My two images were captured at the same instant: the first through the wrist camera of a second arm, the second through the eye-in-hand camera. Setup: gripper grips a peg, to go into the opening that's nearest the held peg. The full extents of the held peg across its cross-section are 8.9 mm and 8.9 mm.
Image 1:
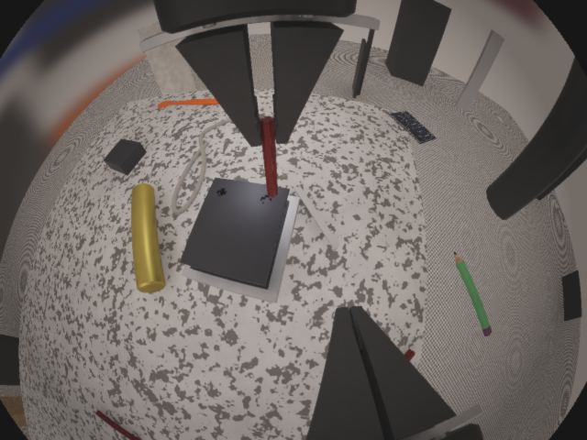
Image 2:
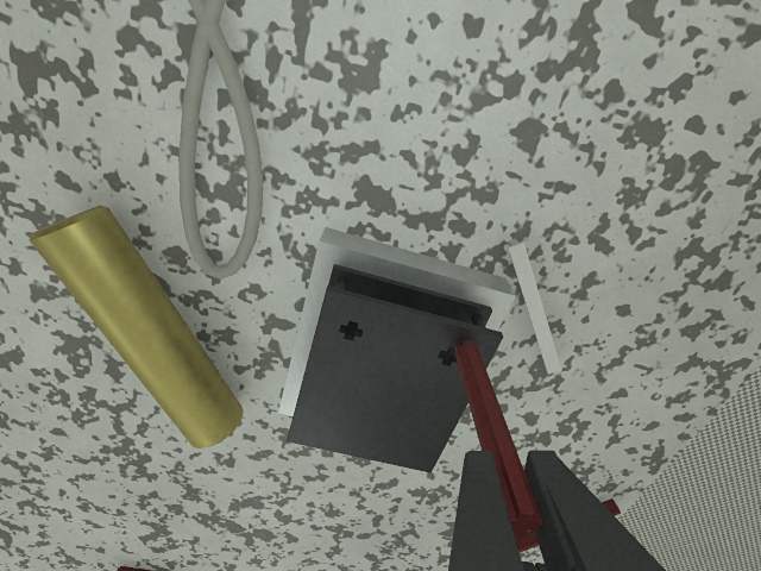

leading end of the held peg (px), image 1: (272, 193)
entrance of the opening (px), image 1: (266, 199)
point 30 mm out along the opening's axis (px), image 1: (262, 177)
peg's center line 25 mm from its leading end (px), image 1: (271, 174)
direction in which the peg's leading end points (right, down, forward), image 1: [-0.01, 0.46, 0.89]
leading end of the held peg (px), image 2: (465, 348)
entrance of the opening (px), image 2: (449, 356)
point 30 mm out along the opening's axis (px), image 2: (460, 409)
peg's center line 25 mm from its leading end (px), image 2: (478, 388)
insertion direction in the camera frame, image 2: [0.02, -0.47, 0.88]
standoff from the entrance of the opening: 1.0 mm
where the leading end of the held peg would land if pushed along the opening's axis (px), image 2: (465, 347)
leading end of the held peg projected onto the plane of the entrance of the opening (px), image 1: (272, 194)

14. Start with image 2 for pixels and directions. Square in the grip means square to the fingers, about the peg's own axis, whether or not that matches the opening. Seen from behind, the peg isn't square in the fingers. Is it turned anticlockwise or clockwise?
clockwise

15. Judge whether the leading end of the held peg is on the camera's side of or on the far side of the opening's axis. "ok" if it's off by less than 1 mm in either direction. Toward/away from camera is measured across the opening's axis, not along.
camera's side

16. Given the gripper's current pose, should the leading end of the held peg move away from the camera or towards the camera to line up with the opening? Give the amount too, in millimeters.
3.0 mm away

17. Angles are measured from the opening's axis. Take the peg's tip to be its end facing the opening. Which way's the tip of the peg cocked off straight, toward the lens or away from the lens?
Away

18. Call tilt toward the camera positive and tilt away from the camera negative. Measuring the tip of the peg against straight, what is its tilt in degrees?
-2°

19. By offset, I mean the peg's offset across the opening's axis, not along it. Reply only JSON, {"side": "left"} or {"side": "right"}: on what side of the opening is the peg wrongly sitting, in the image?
{"side": "right"}

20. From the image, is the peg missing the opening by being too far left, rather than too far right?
No

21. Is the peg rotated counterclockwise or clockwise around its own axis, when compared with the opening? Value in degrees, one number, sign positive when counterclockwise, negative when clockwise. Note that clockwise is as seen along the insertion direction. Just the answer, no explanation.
11

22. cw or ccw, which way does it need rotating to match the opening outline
cw

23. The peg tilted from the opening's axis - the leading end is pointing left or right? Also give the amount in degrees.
2 degrees left

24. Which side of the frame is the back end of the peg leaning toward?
Right

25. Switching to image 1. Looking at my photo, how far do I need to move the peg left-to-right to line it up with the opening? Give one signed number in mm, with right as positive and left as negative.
-6.5 mm
